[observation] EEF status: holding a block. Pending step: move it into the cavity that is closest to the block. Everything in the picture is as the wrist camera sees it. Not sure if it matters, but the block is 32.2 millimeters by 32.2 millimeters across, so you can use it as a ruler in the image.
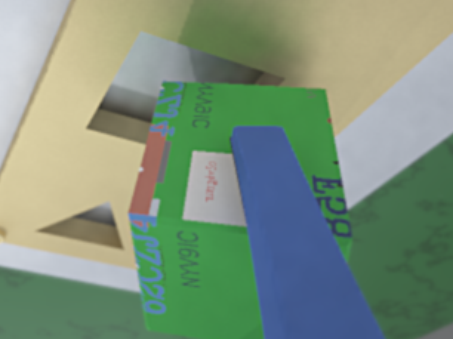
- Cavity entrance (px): x=179, y=105
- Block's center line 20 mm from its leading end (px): x=237, y=215
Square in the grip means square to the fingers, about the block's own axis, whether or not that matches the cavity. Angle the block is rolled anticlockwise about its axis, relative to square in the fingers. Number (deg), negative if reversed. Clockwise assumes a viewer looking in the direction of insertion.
7
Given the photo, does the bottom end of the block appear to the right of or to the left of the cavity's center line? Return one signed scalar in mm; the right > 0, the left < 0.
12
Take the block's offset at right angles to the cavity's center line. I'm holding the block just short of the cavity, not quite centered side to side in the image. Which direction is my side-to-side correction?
Leftward.
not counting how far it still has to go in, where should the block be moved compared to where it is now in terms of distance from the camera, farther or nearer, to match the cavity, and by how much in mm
nearer, 7 mm
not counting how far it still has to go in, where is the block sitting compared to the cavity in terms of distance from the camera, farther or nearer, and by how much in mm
farther, 7 mm
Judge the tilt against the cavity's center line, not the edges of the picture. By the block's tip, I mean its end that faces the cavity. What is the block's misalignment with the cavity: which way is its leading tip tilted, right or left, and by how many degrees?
Right, 9 degrees
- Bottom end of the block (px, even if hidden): x=240, y=140
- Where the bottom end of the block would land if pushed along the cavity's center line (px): x=236, y=120
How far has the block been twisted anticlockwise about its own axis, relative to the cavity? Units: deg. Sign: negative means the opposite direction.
29
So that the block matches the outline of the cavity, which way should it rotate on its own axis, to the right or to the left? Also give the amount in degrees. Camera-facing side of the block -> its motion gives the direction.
29 degrees right
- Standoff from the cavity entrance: 6 mm
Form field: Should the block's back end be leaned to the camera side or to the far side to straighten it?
The back end should be leaned 11° to the far side.
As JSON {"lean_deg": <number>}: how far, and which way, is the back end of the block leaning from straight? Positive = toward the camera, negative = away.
{"lean_deg": 11}
